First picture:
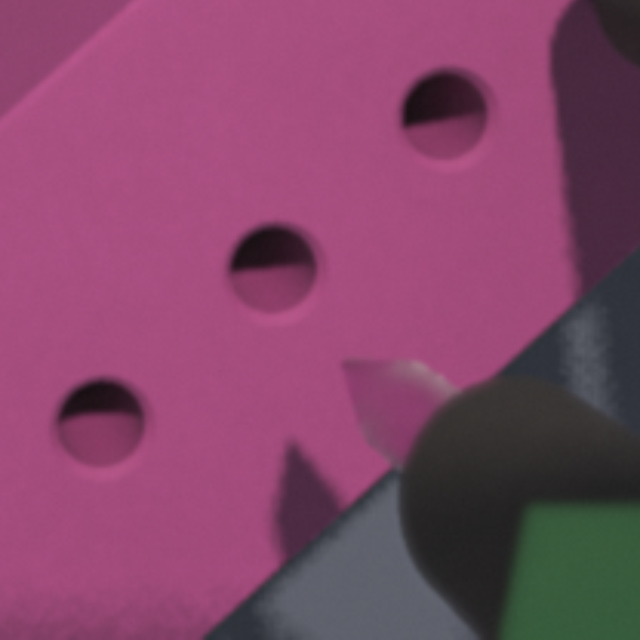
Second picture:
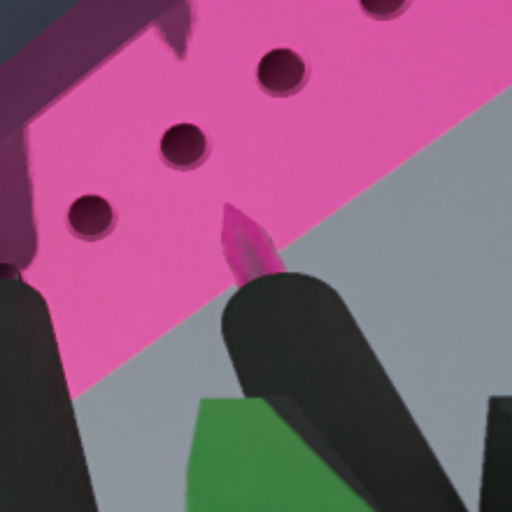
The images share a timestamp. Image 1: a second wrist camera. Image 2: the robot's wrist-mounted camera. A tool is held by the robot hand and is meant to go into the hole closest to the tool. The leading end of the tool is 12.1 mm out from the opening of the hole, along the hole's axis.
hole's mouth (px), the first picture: (275, 273)
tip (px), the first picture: (347, 365)
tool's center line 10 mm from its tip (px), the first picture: (449, 446)
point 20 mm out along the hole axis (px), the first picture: (414, 463)
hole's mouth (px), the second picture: (184, 145)
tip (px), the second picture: (227, 204)
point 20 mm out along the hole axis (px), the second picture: (261, 244)
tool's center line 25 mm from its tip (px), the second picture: (338, 439)
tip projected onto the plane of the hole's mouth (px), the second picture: (185, 150)
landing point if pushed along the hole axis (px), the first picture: (272, 263)

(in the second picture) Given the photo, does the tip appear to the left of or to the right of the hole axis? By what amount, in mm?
0 mm

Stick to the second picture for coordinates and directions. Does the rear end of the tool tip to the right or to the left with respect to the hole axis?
left

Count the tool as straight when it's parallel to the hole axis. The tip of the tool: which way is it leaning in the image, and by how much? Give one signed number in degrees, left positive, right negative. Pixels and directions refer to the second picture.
-4°

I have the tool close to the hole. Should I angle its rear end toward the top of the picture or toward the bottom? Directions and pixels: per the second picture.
Top

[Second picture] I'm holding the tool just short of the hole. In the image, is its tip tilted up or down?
Up

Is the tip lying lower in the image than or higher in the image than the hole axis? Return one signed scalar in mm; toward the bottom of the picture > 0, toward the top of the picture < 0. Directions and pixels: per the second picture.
1
